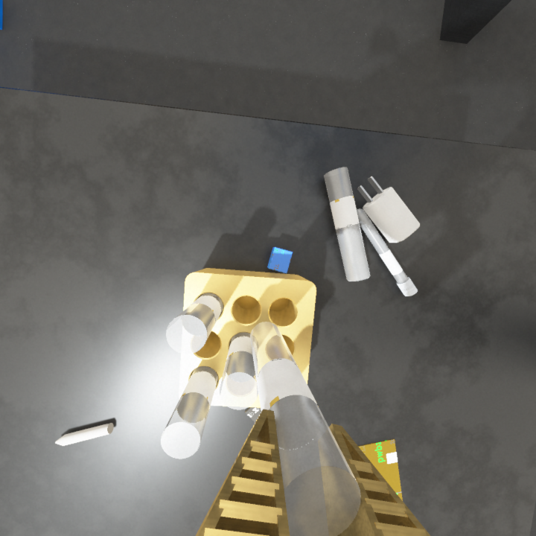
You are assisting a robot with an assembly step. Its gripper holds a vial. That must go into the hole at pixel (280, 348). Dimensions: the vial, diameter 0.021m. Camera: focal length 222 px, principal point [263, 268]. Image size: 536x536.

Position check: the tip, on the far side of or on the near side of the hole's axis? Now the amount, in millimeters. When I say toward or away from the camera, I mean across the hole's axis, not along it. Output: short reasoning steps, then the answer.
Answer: Tip at [265, 335], hole at [280, 348]
Gap along the axis ≈ 20.2 mm
Pushed straight in, it lands at [263, 326]
Its miss has a component of 25.9 px to the near side
Scale that way ≈ 1.23 px/mm
Offset = 25.9 / 1.23 = 21.1 mm
=> Near side, 21.1 mm
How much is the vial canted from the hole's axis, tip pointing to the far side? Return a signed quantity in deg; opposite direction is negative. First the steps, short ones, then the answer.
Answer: Tip at [265, 335]
50 mm back along its center line: [279, 378]
If it were straight, that would be at [270, 376]
The difference has a component of 4.9 px to the far side
At about 2.04 px/mm, that's 4.9 / 2.04 = 2.4 mm
Its back end leans asin(2.4 / 50) = 3° that way, so its tip points to the near side
=> -3
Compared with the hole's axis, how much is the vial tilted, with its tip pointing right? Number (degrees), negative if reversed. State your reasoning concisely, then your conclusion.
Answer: Tip at [265, 335]
50 mm back along its center line: [279, 378]
If it were straight, that would be at [270, 376]
The difference has a component of 7.5 px right
At about 2.14 px/mm, that's 7.5 / 2.14 = 3.5 mm
Its back end leans asin(3.5 / 50) = 4° that way, so its tip points left
=> -4
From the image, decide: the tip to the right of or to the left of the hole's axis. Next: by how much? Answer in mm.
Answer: Left, 9.0 mm
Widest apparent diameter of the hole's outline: 28 px
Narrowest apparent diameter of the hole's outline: 27 px
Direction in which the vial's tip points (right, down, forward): [-0.12, -0.10, 0.99]
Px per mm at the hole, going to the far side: 1.2
